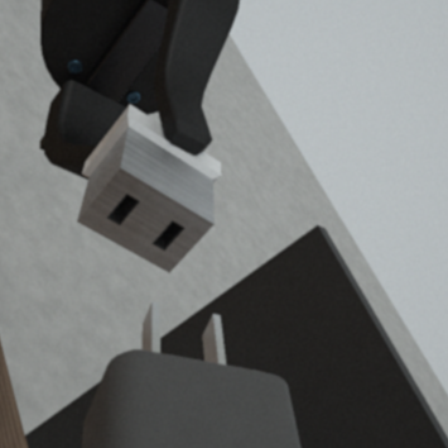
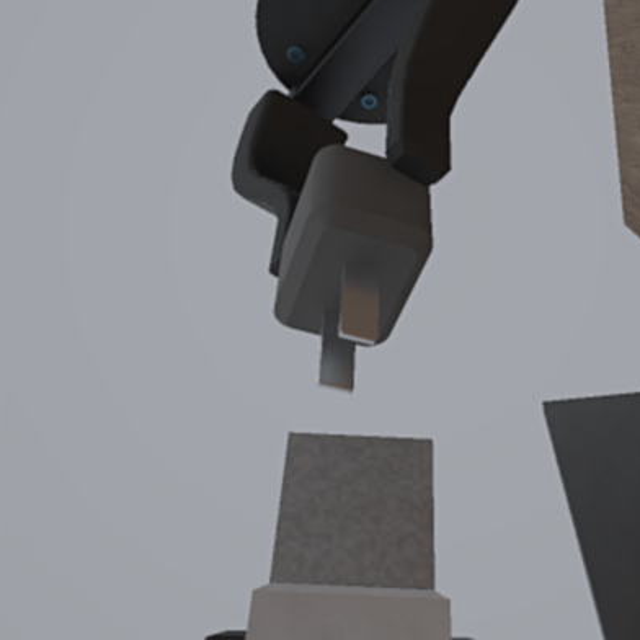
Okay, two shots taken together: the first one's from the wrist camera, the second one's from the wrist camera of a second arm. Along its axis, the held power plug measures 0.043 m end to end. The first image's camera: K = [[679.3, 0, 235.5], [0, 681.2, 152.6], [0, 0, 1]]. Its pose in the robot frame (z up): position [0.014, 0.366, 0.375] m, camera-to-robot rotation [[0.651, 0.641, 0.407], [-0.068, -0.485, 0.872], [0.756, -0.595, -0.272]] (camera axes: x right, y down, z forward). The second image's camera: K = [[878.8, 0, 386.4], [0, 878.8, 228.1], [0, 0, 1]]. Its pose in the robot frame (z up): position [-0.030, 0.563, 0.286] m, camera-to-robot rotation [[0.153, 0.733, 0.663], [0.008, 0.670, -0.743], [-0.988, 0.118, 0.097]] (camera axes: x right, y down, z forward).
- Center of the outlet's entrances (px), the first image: (146,223)
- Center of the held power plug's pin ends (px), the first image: (181,318)
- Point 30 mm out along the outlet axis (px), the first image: (135,314)
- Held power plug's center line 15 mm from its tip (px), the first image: (184,378)
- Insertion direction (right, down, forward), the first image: [-0.04, -0.51, 0.86]
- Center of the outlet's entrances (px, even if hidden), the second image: (358,491)
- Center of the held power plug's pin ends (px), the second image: (346,364)
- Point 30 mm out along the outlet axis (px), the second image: (367,324)
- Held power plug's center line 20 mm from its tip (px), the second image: (350,284)
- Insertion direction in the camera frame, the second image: [-0.03, 0.67, -0.74]
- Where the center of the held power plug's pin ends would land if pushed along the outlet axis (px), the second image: (334,522)
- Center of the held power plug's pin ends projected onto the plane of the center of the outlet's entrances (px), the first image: (184,231)
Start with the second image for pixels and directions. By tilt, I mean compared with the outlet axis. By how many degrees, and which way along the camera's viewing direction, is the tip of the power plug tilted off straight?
4.1° toward the camera
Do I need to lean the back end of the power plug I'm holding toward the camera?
Yes.
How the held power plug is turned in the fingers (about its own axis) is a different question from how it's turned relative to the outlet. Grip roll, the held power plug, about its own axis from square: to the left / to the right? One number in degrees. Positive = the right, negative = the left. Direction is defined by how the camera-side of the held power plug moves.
-18.1
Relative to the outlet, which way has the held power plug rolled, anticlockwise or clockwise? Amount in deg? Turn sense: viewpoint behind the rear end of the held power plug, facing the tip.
16.8° anticlockwise
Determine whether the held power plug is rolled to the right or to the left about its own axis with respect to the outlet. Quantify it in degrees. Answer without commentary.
16.8° right
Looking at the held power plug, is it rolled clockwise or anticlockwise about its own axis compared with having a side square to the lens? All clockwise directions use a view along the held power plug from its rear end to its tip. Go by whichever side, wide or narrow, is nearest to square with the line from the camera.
Anticlockwise
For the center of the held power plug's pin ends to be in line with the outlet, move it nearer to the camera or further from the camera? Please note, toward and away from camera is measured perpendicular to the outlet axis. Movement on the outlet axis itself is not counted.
Nearer
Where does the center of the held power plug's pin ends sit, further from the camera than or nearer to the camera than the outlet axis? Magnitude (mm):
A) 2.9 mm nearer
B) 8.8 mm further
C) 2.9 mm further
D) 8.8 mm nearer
B
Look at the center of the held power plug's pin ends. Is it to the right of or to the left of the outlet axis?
Left
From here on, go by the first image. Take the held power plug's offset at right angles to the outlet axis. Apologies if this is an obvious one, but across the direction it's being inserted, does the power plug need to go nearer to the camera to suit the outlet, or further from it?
nearer
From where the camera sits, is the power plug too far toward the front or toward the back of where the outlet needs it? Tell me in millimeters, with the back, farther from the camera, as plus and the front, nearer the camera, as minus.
+1.7 mm
